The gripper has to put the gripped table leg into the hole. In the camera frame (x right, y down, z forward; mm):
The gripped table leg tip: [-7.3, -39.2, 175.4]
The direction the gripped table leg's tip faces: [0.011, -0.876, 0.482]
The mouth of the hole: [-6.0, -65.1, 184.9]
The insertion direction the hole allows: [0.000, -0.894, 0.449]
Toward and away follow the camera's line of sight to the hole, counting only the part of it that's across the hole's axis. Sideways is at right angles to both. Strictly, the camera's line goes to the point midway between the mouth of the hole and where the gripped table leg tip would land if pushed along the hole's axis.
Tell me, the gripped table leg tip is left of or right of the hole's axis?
left

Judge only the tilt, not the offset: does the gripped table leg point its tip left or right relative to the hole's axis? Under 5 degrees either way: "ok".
ok

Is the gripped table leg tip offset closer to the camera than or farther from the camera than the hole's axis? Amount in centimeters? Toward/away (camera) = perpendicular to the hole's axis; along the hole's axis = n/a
farther, 0.31 cm

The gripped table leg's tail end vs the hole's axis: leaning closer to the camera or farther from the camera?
closer
